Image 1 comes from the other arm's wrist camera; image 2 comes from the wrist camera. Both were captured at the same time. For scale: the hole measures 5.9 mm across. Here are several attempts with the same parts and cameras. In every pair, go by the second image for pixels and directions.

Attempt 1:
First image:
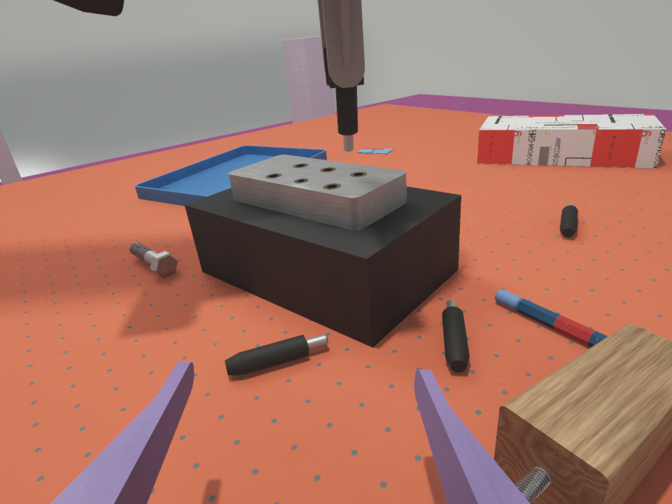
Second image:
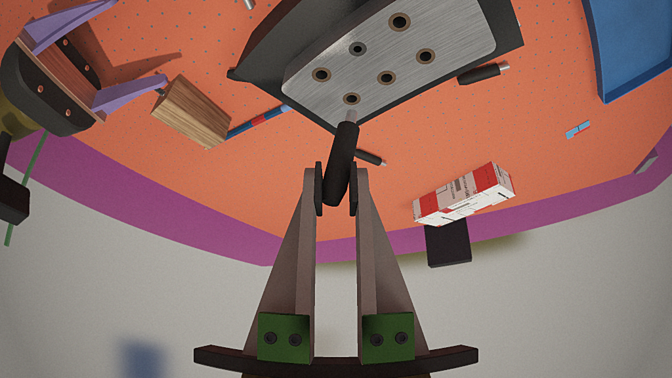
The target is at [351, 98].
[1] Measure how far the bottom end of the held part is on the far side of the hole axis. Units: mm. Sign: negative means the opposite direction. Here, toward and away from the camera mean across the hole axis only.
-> -4.5

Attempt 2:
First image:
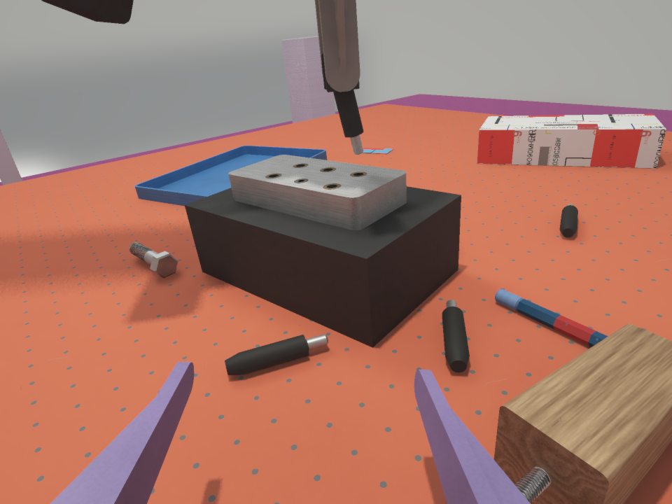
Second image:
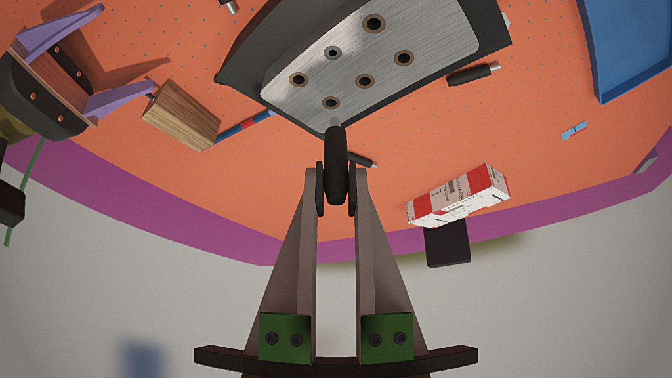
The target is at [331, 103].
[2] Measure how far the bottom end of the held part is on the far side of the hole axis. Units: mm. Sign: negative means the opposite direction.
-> 1.5

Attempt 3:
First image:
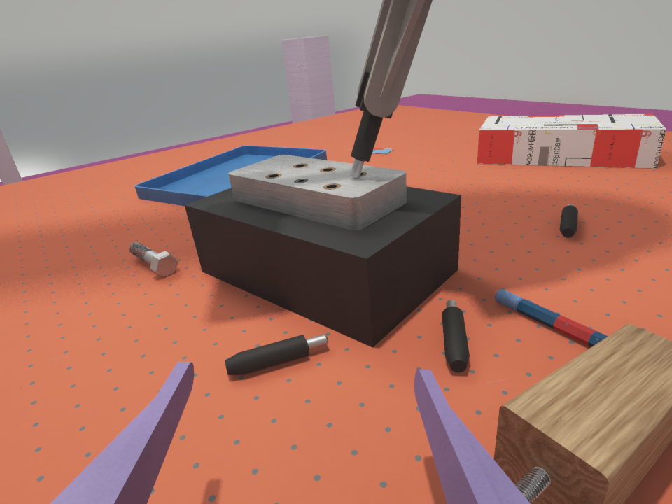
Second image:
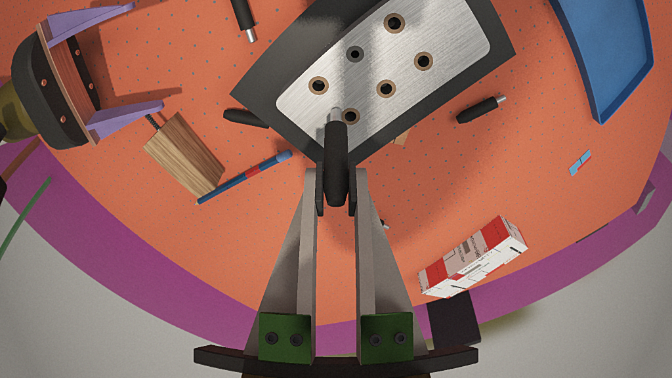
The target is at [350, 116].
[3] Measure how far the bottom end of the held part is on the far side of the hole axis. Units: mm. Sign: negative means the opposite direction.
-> -4.1

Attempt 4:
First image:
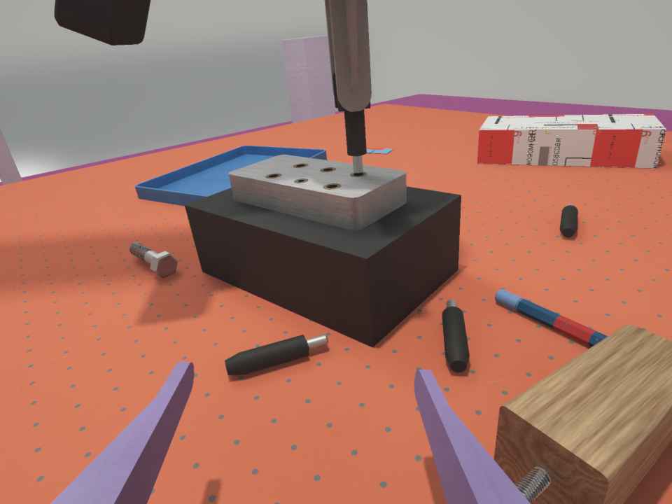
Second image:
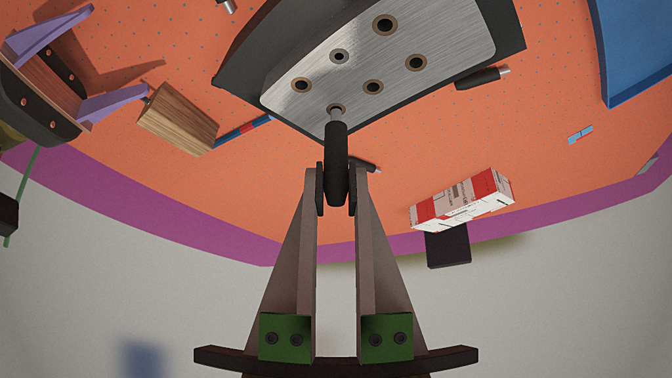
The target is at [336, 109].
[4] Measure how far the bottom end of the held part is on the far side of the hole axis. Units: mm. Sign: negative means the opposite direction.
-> 0.0

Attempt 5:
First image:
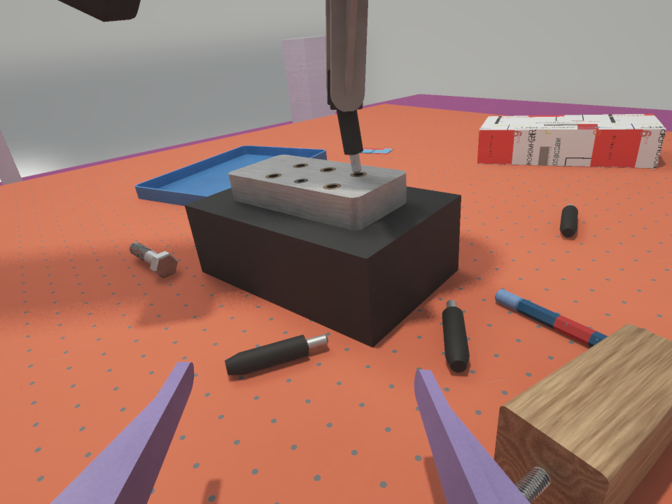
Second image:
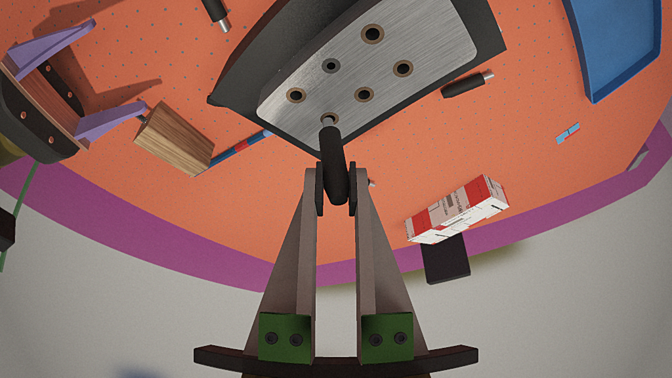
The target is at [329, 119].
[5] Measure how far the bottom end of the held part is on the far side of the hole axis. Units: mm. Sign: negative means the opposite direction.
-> -0.9

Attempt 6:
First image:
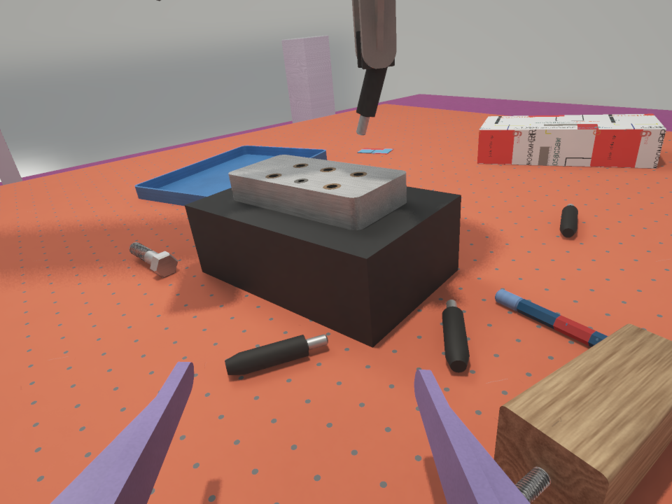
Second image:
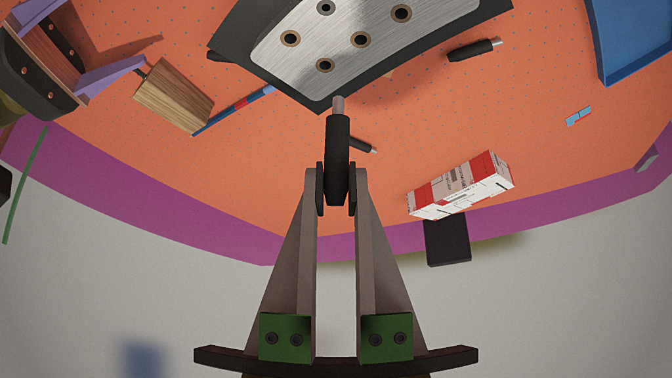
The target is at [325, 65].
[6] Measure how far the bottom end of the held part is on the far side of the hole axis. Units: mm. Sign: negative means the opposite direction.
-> 3.5
